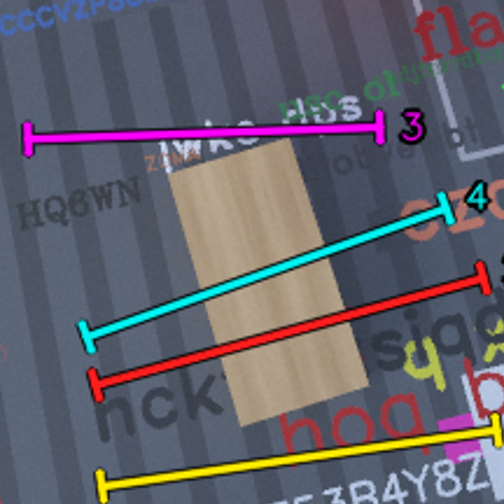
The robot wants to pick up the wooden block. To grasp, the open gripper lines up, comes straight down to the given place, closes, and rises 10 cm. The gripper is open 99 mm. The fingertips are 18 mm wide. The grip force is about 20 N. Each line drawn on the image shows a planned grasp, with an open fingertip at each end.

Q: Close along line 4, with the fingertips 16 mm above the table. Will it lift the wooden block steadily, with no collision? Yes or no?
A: Yes
